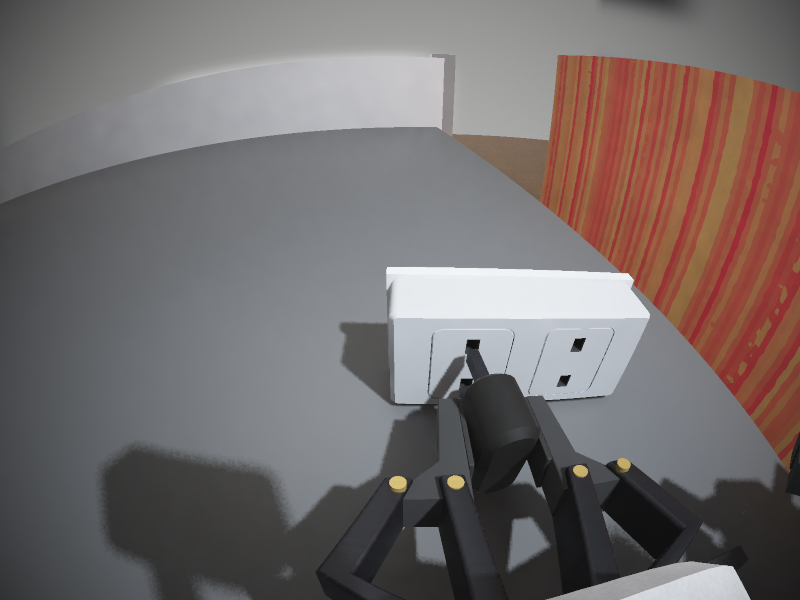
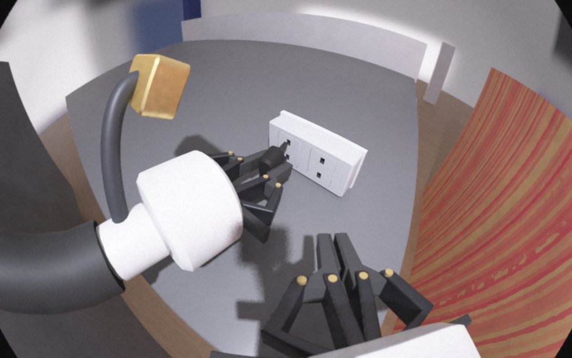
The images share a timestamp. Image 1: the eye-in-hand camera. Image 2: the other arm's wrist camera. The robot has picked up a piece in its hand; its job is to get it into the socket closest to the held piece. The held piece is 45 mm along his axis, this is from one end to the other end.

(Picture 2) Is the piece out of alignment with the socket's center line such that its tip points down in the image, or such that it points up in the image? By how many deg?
9.9° up
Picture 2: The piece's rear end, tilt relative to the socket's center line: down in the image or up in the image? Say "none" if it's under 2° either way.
down
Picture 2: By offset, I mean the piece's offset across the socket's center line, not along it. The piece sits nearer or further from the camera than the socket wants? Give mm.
Further, 0.9 mm.
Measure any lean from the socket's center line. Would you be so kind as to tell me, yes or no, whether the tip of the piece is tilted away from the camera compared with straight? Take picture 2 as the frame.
Yes
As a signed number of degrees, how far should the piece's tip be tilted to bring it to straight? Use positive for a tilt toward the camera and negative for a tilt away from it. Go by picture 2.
+4.4°
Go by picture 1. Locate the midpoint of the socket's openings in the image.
(469, 366)
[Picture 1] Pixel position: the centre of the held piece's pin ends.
(467, 372)
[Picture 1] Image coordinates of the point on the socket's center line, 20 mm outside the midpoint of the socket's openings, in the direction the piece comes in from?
(475, 404)
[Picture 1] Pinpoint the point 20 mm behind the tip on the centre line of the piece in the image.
(483, 412)
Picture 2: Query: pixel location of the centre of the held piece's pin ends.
(285, 151)
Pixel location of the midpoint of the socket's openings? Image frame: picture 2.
(288, 149)
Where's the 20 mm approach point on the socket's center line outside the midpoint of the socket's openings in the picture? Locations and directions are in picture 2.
(276, 158)
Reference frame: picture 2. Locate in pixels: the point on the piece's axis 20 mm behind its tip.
(277, 161)
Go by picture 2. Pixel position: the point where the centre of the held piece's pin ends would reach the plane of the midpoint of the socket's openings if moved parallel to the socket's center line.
(287, 149)
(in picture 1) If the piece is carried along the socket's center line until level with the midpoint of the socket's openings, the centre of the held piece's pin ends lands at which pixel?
(466, 367)
